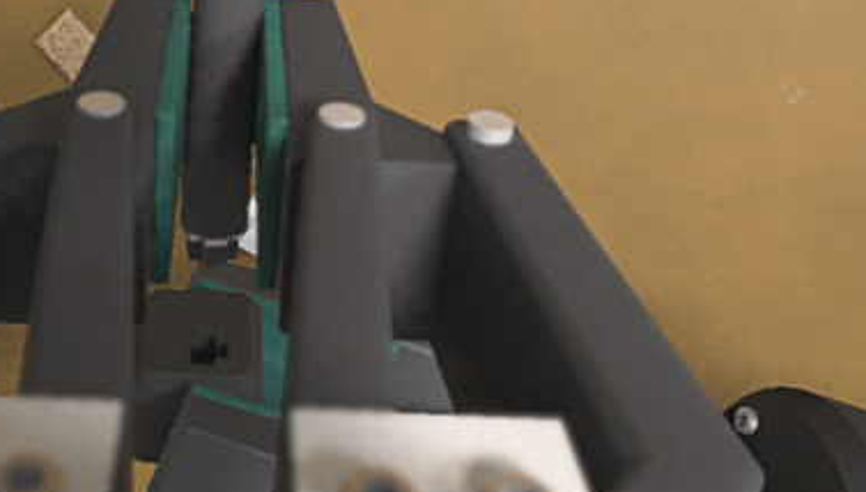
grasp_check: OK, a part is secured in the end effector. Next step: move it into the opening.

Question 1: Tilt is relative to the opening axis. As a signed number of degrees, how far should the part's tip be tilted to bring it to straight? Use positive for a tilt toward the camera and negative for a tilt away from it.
-6°

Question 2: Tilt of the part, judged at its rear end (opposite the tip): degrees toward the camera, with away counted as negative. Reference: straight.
-6°

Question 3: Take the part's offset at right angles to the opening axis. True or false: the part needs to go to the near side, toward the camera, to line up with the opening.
False

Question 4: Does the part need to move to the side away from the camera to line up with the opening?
Yes

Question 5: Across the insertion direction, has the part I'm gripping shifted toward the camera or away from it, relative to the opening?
It has shifted toward the camera.

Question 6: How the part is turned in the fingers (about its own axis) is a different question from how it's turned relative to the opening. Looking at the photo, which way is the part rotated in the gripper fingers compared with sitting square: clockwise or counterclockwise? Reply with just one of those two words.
counterclockwise

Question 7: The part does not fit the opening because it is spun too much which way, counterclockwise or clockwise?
counterclockwise
